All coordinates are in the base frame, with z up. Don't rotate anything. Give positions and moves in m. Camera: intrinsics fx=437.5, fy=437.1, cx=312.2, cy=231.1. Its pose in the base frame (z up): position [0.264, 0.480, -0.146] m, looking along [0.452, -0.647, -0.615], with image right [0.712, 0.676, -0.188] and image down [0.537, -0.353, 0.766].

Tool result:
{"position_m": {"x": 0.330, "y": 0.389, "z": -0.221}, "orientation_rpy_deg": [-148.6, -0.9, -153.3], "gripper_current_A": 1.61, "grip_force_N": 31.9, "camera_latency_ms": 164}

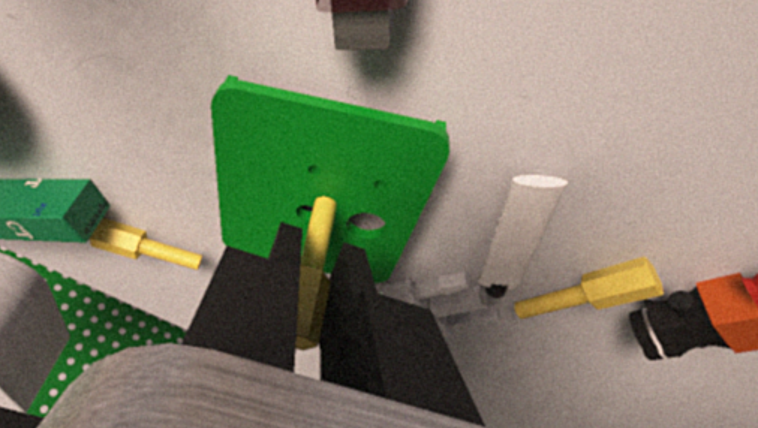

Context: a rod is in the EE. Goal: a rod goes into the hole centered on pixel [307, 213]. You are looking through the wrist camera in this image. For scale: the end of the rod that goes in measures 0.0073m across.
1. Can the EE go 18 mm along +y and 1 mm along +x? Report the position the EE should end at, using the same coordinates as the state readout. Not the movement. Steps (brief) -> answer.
Now at {"x": 0.330, "y": 0.389, "z": -0.221}
Move by {"x": 0.001, "y": 0.018, "z": 0.000}
x: 0.330 + 0.001 = 0.331
y: 0.389 + 0.018 = 0.407
z: -0.221 + 0.000 = -0.221
=> {"x": 0.331, "y": 0.407, "z": -0.221}
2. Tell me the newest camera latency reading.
164 ms
